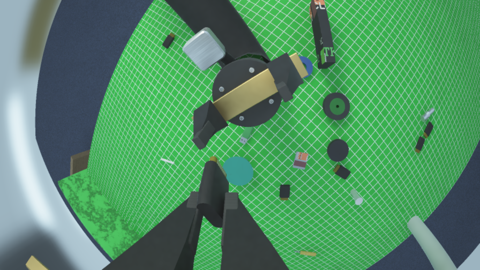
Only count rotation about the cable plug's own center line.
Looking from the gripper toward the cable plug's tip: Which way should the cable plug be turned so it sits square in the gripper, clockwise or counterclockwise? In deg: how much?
22 degrees clockwise

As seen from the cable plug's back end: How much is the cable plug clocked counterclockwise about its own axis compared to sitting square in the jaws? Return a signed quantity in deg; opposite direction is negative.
22

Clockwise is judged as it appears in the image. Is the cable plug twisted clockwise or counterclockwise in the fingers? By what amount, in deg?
22 degrees counterclockwise

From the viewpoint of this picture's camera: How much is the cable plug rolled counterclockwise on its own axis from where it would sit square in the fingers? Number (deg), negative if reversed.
22
